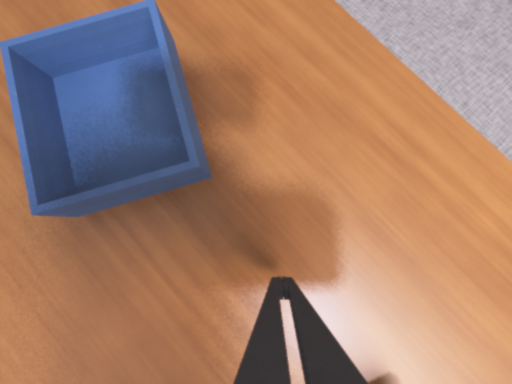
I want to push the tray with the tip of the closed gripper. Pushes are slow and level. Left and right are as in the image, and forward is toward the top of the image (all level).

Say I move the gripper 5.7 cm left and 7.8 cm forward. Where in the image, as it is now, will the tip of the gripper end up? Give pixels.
[183, 144]

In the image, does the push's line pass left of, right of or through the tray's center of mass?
Right of it

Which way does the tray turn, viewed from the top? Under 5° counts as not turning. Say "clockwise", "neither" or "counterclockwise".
counterclockwise
